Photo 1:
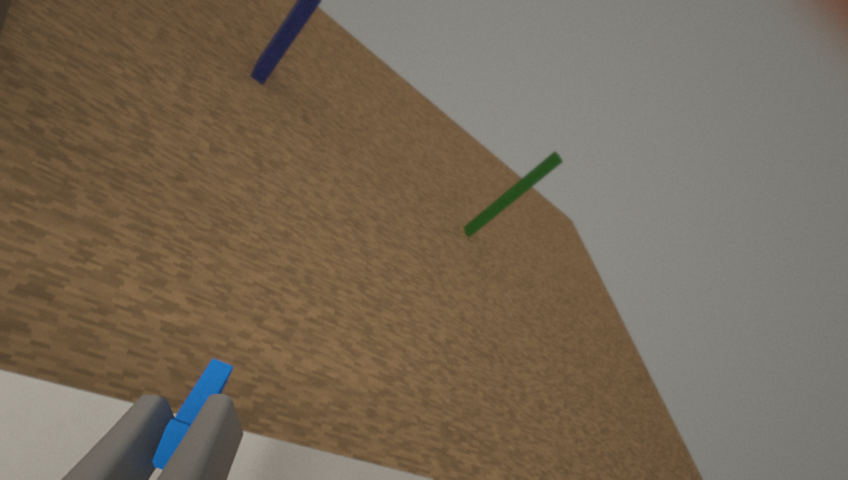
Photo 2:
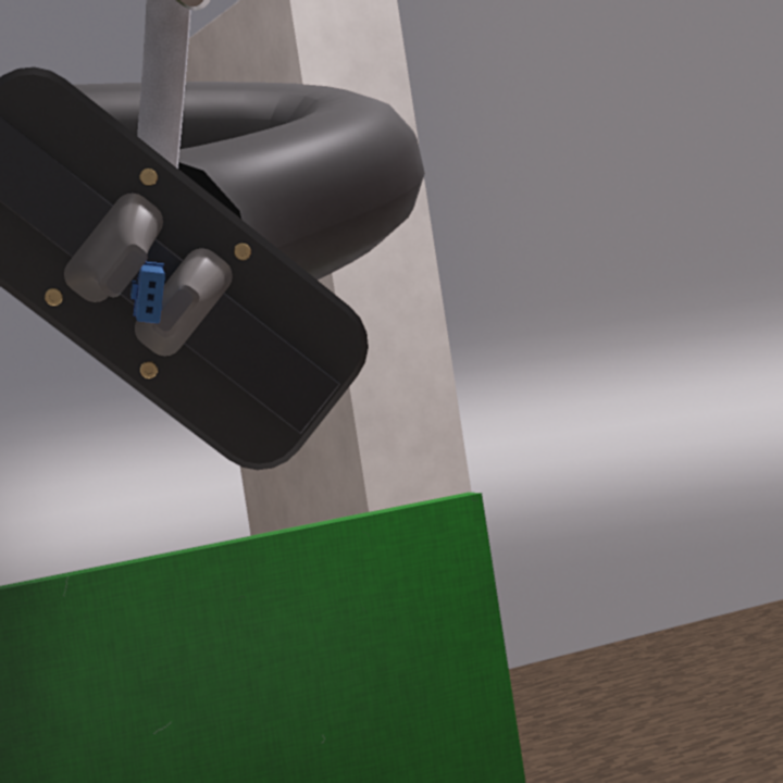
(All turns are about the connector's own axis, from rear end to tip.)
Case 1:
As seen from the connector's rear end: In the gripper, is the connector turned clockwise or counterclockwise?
clockwise

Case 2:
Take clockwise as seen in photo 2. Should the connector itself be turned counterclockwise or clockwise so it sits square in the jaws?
clockwise
